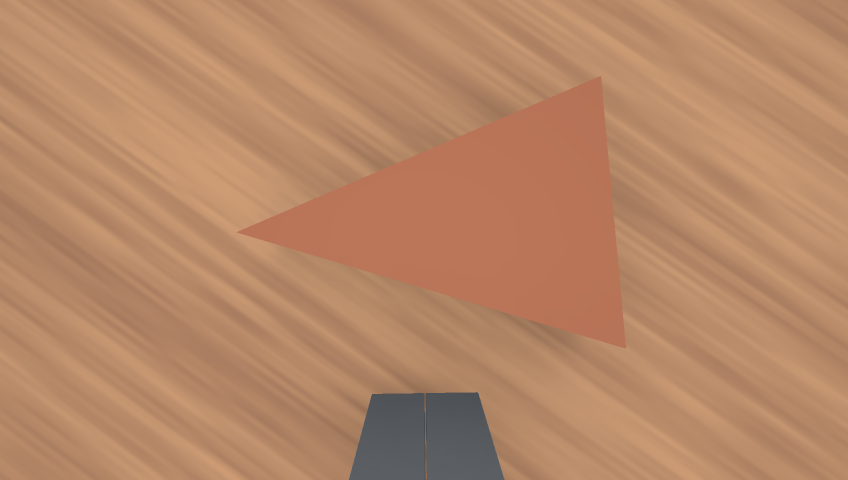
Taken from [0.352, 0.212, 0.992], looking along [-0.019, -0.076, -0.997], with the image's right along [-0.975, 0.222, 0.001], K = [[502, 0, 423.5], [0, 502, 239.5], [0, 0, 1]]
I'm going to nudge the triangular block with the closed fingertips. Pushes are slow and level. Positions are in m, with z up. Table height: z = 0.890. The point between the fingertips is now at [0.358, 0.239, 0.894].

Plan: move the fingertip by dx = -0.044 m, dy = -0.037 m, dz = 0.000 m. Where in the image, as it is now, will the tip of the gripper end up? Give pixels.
[599, 188]

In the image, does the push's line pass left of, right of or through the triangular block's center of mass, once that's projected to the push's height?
Right of it

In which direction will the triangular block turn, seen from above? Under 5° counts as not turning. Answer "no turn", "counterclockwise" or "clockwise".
counterclockwise
